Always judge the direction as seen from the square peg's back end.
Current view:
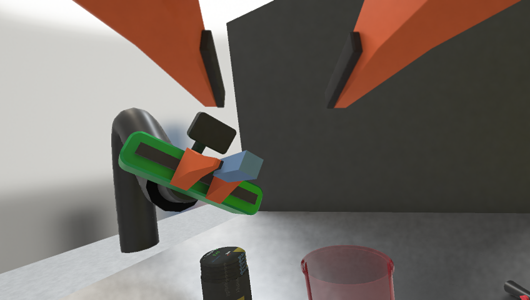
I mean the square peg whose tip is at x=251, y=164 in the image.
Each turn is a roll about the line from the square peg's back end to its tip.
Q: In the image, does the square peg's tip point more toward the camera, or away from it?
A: Toward
